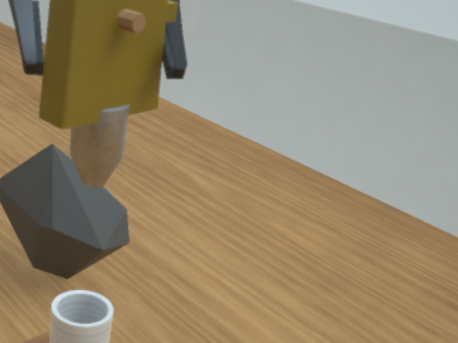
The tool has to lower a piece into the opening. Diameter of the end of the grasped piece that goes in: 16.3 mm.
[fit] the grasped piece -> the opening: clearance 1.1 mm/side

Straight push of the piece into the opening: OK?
Yes. It's lined up and straight, so push it straight in.
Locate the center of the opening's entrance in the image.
(82, 307)
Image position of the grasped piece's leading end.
(93, 183)
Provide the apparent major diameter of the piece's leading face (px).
21
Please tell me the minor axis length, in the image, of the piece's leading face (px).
9
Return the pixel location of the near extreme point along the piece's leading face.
(93, 187)
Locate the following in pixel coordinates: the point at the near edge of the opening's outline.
(81, 323)
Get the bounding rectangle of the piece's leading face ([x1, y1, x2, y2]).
[82, 178, 104, 188]
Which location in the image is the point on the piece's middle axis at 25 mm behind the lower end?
(101, 102)
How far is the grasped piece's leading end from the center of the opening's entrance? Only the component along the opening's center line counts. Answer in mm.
48.0 mm
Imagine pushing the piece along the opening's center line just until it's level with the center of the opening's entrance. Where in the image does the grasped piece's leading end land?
(82, 308)
